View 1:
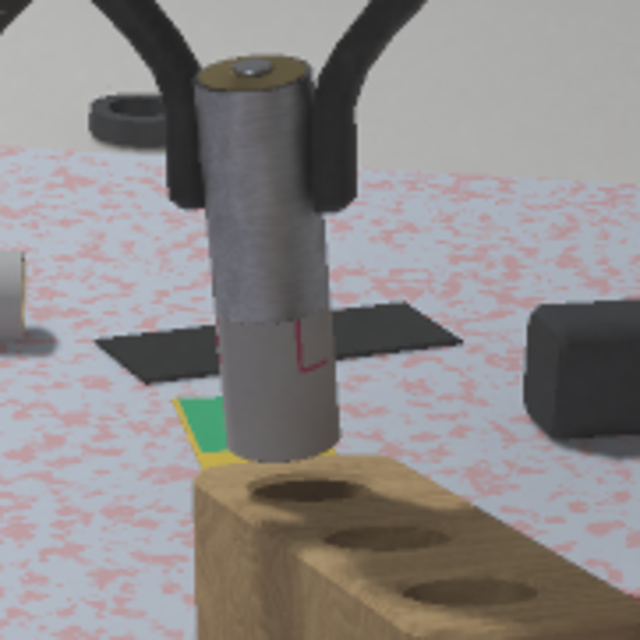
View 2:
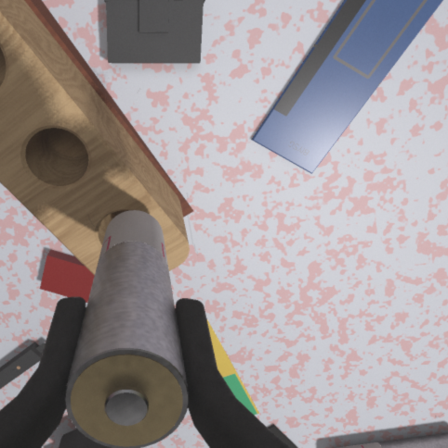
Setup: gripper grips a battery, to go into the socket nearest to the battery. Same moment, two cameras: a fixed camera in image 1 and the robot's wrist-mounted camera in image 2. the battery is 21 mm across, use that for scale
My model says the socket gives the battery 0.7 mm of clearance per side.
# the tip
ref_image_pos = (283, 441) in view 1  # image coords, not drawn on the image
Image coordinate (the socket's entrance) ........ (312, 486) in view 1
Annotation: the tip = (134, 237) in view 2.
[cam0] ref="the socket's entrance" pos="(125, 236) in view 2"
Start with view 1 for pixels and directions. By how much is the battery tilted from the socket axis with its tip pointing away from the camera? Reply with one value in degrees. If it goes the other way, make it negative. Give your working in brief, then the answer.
If it were straight, the battery would be seen about 78° from end-on
It's seen about 67° from end-on
Its tail end leans 78 - 67 = 11° towards the camera, so its tip points away from the camera
Final answer: 11

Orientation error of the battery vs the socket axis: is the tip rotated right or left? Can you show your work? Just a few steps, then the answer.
Tip at (283, 441)
50 mm back along its center line: (261, 181)
If it were straight, that would be at (280, 167)
The difference has a component of 18.0 px left
At about 5.62 px/mm, that's 18.0 / 5.62 = 3.2 mm
Its tail end leans asin(3.2 / 50) = 4° that way, so its tip points right
Final answer: right

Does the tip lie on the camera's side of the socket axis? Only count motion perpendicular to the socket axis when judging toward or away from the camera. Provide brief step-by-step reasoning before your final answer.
View 1: tip at (283, 441), socket at (312, 486)
View 2: tip at (134, 237), socket at (125, 236)
Let g be the gap along the axis, d the offset away from view 1's camera, and s the offset to the right in view 1
s ≈ -5.2 mm
In view 1 it looks 8.3 mm out along the axis: 0.98 g + 0.22 d = 8.3
In view 2 it looks 0.2 mm out along the axis: 0.57 g + 0.76 d + 0.31 s = 0.2
Solving: g = 9.5 mm, d = -4.8 mm
Final answer: yes
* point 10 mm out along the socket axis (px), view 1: (312, 433)
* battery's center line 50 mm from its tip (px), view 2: (130, 326)
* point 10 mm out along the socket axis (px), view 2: (124, 251)
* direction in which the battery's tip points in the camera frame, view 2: [-0.01, -0.24, 0.97]
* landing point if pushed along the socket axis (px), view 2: (134, 222)
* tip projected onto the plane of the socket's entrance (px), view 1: (284, 492)

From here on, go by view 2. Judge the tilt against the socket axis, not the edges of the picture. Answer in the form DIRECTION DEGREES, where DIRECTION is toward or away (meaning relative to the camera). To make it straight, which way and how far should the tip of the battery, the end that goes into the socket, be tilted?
toward 12

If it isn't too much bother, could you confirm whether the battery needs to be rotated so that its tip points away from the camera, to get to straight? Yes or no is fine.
No

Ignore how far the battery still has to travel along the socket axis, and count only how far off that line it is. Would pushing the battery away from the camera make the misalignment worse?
No

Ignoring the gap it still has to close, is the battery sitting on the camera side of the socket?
Yes
